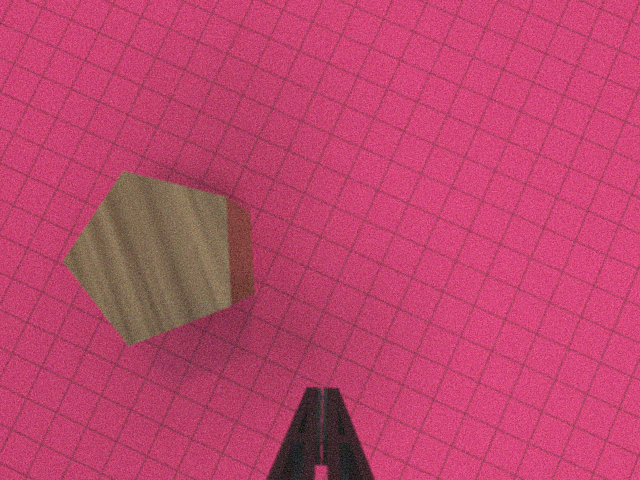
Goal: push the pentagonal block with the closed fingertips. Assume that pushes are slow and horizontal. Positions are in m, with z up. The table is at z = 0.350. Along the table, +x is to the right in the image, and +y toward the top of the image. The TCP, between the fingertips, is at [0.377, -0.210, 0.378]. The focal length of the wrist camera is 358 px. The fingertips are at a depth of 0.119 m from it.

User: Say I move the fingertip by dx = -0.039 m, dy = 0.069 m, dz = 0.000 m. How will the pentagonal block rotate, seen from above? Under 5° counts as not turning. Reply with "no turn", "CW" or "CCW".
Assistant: CCW
